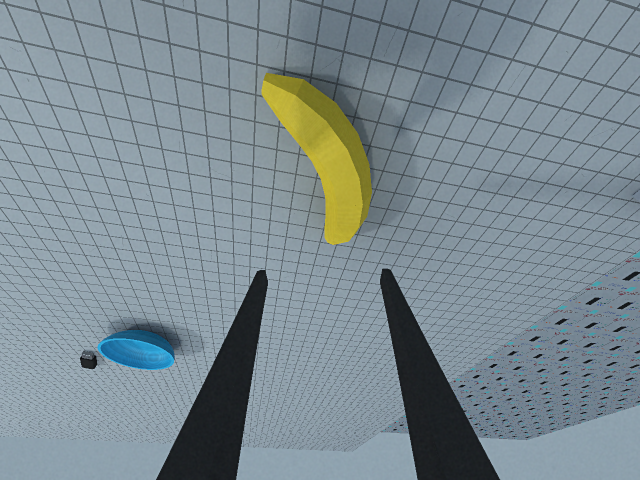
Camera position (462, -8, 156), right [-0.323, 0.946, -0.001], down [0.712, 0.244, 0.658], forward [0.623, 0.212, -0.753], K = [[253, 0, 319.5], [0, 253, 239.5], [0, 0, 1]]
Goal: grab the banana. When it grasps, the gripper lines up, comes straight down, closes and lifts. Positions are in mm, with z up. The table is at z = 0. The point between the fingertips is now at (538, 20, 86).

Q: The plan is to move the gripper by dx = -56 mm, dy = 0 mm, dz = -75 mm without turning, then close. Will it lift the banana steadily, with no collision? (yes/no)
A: no
